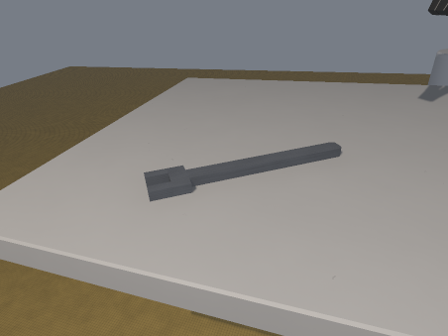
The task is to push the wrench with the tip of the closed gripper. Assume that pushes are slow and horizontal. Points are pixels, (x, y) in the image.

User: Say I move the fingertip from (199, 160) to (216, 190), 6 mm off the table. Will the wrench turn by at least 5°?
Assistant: Yes
